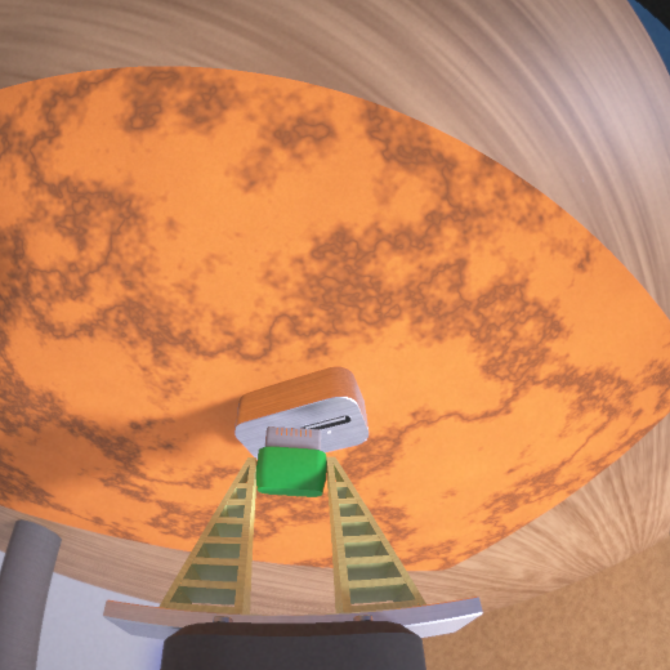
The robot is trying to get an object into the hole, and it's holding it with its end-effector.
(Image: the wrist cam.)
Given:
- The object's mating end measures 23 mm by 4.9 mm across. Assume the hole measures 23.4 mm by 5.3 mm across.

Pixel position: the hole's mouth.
(325, 424)

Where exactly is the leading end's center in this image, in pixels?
(293, 430)

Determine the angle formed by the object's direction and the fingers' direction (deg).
17.8

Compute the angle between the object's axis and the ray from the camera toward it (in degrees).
61.1

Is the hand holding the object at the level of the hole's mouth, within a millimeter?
No

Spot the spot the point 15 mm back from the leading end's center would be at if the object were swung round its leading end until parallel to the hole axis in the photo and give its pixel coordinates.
(293, 460)

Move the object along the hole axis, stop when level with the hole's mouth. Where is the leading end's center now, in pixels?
(294, 418)

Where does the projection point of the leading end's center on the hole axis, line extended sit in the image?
(325, 436)

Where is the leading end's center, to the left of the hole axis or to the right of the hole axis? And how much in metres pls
0.014 m left

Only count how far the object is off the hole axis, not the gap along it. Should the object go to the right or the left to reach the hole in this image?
The right

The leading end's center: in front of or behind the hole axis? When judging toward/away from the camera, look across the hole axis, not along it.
In front

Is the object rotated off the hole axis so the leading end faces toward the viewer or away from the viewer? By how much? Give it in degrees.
9.5° toward

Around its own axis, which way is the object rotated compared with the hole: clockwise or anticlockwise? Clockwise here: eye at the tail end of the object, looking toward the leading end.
Clockwise

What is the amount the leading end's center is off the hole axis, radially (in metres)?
0.014
